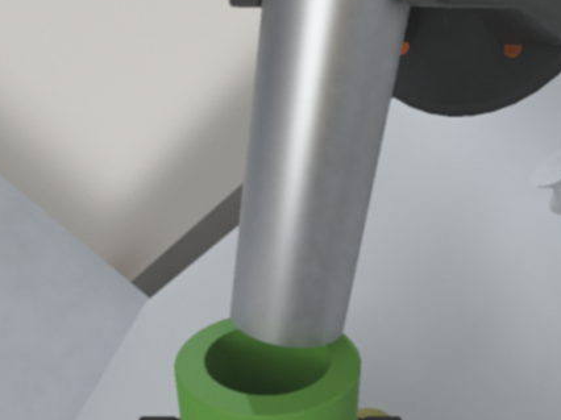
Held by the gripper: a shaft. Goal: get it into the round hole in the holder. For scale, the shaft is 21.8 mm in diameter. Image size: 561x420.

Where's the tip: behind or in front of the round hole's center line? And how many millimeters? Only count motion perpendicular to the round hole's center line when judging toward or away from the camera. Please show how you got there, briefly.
Tip at (287, 318), round hole at (267, 356)
Gap along the axis ≈ 4.0 mm
Pushed straight in, it lands at (287, 336)
Its miss has a component of 19.4 px away from the viewer
Scale that way ≈ 2.89 px/mm
Offset = 19.4 / 2.89 = 6.7 mm
So: 6.7 mm behind

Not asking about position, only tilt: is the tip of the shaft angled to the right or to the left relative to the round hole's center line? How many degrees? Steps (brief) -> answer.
Tip at (287, 318)
50 mm back along its center line: (332, 25)
If it were straight, that would be at (285, 21)
The difference has a component of 47.9 px to the right
At about 6.72 px/mm, that's 47.9 / 6.72 = 7.1 mm
Its tail end leans asin(7.1 / 50) = 8° that way, so its tip points to the left
So: 8° left

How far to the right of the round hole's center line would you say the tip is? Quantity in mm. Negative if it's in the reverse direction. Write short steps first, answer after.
Tip at (287, 318), round hole at (267, 356)
Gap along the axis ≈ 4.0 mm
Pushed straight in, it lands at (287, 336)
Its miss has a component of 19.5 px to the right
Scale that way ≈ 5.32 px/mm
Offset = 19.5 / 5.32 = 3.7 mm
So: 3.7

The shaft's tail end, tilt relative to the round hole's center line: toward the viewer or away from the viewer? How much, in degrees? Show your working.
If it were straight, the shaft would be seen about 60° from end-on
It's seen about 64° from end-on
Its tail end leans 64 - 60 = 4° away from the viewer, so its tip points toward the viewer
So: 4° away

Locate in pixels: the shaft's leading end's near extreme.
(288, 346)

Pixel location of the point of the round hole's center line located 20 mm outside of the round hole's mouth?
(265, 255)

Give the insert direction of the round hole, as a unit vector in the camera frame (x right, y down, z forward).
[0.01, 0.88, 0.48]

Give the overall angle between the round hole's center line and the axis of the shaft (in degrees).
9
